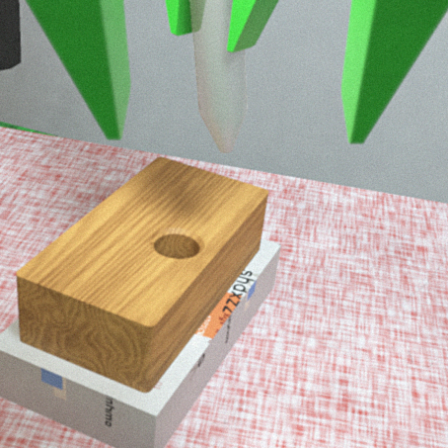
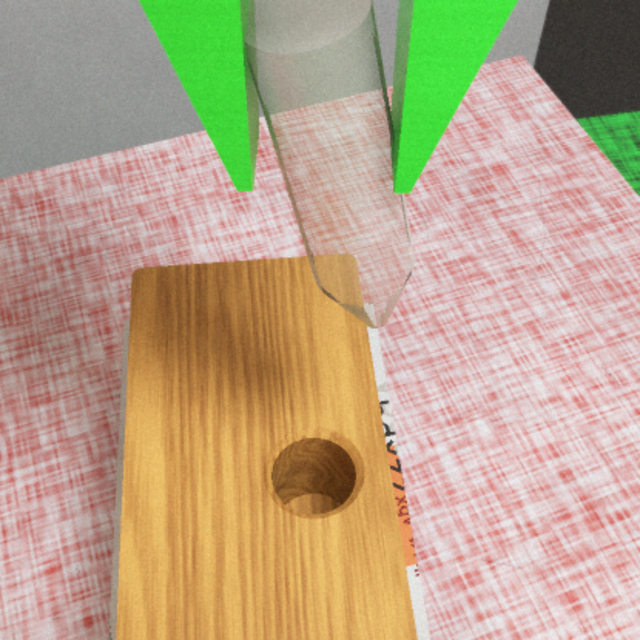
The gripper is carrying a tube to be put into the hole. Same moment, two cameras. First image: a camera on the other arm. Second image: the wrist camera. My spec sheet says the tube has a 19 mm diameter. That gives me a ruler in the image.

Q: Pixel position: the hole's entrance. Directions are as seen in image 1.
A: [177, 242]
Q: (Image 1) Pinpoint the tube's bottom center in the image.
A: [225, 150]
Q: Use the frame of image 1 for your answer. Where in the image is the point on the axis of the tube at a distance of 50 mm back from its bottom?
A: [217, 24]
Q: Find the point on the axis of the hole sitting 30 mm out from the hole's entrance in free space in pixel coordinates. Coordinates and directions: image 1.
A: [182, 181]
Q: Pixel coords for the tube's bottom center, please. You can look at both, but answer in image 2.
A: [376, 319]
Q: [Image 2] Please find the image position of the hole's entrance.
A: [313, 471]
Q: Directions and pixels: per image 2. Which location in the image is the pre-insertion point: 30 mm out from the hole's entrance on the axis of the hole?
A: [314, 403]
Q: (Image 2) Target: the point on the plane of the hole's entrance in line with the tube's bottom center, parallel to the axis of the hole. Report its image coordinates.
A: [365, 429]
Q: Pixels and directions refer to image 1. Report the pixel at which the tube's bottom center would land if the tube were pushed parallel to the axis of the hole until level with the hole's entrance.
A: [215, 241]
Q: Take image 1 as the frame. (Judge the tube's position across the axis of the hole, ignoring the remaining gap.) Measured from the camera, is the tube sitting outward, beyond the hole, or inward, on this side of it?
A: Outward
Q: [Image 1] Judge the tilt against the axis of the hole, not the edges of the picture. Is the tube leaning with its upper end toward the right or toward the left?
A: Its upper end is leaning toward the left.
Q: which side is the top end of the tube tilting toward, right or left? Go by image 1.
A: left
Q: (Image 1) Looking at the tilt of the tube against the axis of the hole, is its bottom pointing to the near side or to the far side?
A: Near side
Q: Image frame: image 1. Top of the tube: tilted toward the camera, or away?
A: Away
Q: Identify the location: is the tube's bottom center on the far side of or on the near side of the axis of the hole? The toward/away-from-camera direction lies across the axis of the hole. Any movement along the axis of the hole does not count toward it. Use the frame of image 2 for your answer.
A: Far side
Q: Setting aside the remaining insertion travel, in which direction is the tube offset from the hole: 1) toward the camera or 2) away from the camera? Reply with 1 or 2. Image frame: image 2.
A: 2
